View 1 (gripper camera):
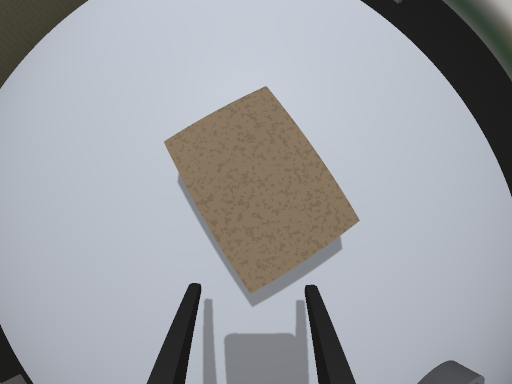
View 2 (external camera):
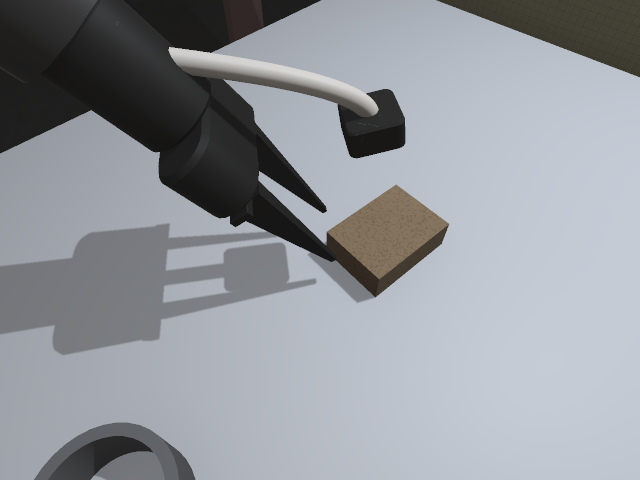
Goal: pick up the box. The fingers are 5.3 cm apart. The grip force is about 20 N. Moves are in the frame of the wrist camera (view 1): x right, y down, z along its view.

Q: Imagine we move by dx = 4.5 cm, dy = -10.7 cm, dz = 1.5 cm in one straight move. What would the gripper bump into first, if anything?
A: The box

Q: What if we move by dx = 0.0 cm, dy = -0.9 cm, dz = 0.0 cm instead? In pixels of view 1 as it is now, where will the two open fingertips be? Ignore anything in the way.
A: [199, 269] and [306, 271]
